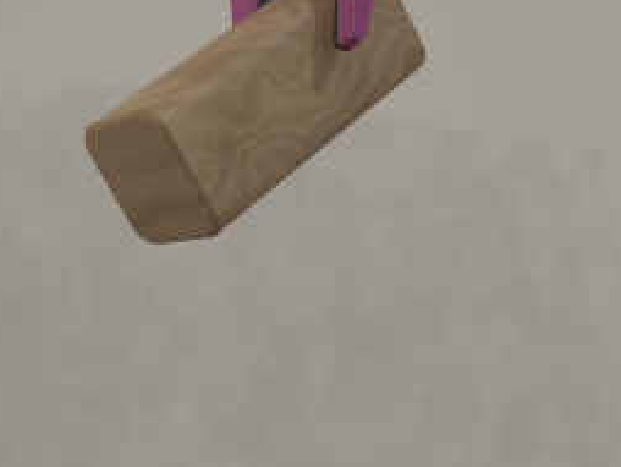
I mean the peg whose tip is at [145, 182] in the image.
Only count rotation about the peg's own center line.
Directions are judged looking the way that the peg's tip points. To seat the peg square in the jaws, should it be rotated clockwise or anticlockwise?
Clockwise

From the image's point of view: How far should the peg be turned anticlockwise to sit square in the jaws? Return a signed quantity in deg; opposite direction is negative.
11

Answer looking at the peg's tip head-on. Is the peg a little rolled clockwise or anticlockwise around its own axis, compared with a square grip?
Clockwise
